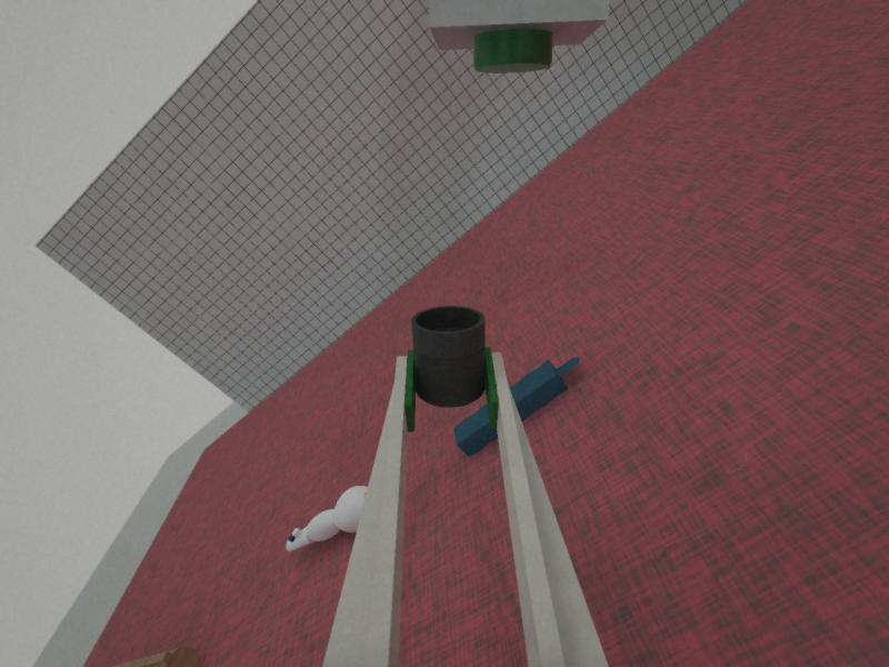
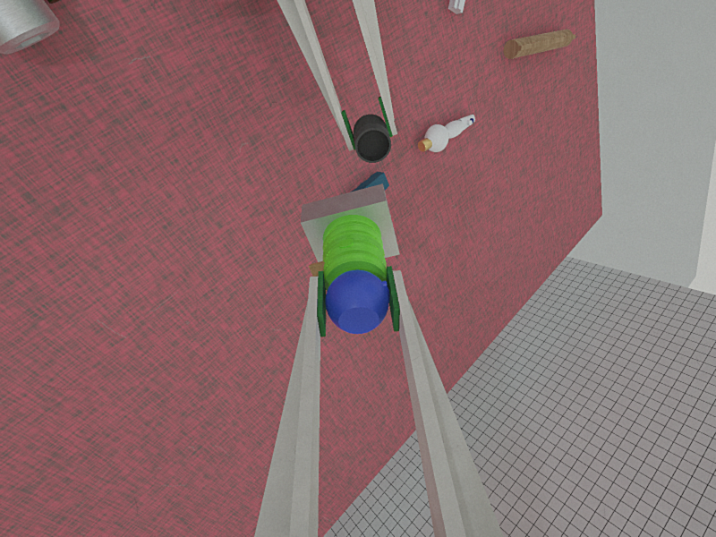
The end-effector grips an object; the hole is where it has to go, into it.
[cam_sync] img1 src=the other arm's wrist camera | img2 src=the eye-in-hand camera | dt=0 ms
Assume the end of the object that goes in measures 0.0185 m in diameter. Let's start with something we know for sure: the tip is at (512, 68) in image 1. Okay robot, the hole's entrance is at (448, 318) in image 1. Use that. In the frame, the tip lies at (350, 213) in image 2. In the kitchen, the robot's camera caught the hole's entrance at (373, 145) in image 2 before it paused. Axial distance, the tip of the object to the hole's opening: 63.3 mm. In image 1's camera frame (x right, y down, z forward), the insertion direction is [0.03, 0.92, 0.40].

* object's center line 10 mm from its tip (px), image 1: (513, 19)
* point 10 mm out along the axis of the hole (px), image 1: (446, 285)
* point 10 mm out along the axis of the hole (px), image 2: (374, 153)
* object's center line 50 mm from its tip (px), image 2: (356, 287)
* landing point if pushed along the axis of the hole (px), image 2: (345, 156)
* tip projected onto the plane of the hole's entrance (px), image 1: (507, 316)
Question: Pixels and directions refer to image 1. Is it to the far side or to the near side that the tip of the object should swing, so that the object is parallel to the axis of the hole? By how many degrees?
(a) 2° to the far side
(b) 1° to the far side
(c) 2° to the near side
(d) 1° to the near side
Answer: a
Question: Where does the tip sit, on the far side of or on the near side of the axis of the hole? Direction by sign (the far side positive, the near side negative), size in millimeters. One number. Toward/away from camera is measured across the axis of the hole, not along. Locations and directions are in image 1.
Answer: 1.5
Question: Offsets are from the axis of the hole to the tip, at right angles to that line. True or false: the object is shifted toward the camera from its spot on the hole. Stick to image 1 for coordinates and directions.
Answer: False
